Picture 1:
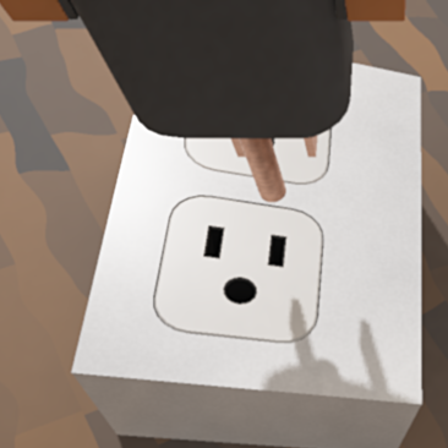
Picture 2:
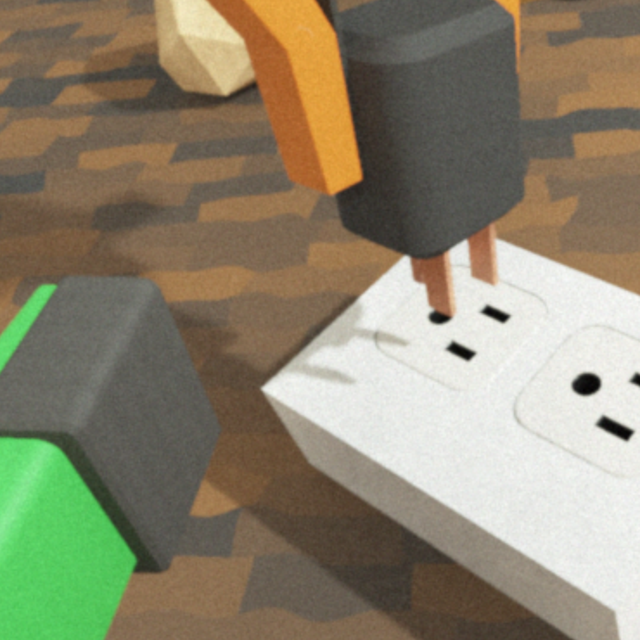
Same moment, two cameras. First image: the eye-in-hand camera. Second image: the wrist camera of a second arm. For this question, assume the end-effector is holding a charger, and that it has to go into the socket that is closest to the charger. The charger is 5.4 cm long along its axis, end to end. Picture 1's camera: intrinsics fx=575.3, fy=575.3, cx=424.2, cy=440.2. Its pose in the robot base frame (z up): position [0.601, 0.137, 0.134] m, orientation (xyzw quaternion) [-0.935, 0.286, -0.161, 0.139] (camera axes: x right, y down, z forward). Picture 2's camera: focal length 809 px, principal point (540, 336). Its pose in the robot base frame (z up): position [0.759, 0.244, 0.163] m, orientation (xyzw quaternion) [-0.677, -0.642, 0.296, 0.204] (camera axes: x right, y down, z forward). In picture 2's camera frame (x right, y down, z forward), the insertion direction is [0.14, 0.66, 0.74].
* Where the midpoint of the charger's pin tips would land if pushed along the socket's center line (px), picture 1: (277, 243)
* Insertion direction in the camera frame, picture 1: [-0.22, 0.35, 0.91]
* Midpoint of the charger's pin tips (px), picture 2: (445, 288)
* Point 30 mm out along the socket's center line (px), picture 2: (428, 223)
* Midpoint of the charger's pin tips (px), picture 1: (276, 167)
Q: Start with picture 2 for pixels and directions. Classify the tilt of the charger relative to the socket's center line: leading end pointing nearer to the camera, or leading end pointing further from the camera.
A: Nearer
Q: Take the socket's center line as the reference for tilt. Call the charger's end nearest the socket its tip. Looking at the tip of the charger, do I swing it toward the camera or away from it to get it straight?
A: Away
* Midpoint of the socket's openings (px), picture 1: (243, 266)
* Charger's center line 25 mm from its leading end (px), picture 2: (430, 174)
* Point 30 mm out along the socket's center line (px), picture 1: (231, 148)
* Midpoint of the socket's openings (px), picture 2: (460, 323)
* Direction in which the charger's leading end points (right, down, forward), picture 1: [0.00, 0.32, 0.95]
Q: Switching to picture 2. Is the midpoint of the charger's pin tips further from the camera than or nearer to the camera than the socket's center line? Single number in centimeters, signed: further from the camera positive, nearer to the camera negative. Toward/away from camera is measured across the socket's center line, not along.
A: -0.94
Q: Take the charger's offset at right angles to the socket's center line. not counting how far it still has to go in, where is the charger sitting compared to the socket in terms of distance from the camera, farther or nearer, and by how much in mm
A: nearer, 9.4 mm
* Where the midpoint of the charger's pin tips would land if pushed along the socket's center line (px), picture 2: (466, 353)
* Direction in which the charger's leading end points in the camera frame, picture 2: [0.04, 0.80, 0.60]
